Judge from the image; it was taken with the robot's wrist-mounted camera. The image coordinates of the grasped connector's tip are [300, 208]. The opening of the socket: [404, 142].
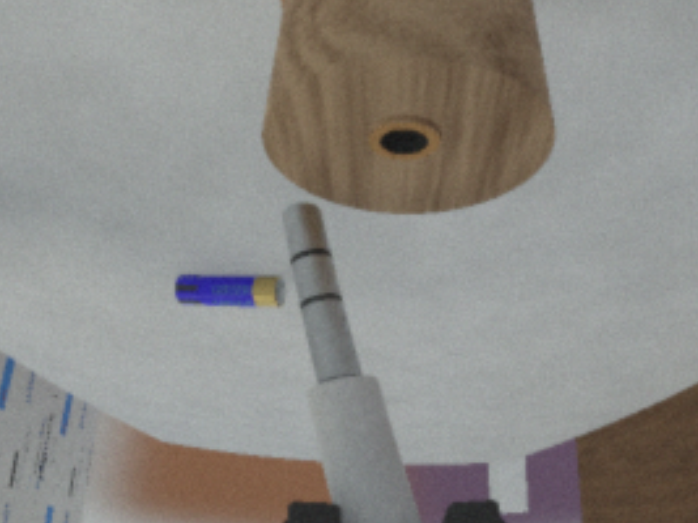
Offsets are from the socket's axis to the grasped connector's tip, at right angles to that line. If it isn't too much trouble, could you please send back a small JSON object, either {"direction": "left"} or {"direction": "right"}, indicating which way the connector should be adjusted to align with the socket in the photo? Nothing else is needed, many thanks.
{"direction": "right"}
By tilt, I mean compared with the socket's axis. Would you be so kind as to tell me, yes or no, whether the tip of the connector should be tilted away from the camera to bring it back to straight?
No
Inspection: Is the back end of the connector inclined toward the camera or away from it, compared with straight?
The back end is inclined 4° toward the camera.
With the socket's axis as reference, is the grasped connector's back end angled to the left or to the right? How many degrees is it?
right, 15°
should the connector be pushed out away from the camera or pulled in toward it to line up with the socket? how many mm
pulled in toward the camera, 21 mm
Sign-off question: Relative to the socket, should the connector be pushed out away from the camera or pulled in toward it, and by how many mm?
In toward the camera, 21 mm
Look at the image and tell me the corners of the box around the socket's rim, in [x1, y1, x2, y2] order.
[379, 128, 428, 154]
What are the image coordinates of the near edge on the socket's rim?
[406, 128]
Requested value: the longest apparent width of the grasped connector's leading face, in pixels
28 px
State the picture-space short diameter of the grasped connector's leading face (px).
13 px
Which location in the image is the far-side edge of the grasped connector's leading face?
[300, 215]
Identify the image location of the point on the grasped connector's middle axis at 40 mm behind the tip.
[359, 453]
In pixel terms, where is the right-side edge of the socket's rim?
[428, 143]
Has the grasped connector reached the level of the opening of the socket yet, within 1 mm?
yes
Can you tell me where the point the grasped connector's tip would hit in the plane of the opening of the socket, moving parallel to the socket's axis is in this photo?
[300, 204]
